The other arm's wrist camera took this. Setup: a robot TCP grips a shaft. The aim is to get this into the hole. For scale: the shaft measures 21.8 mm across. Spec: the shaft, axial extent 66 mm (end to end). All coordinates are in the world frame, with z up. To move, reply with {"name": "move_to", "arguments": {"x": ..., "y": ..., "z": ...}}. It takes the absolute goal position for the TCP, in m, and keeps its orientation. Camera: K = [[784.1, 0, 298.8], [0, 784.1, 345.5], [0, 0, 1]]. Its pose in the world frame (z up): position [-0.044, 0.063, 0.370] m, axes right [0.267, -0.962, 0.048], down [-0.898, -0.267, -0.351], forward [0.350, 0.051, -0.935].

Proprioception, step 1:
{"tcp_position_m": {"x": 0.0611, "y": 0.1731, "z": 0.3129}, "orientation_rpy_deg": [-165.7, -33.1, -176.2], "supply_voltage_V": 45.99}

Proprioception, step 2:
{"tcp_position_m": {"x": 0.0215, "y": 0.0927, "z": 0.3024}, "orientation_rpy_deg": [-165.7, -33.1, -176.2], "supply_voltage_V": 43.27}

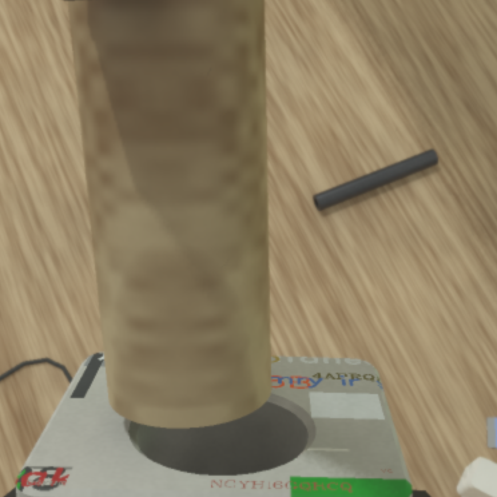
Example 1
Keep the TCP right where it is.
{"name": "move_to", "arguments": {"x": 0.0215, "y": 0.0927, "z": 0.3024}}
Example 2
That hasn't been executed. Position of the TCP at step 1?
{"x": 0.0611, "y": 0.1731, "z": 0.3129}
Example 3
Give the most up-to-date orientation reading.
[-165.7, -33.1, -176.2]
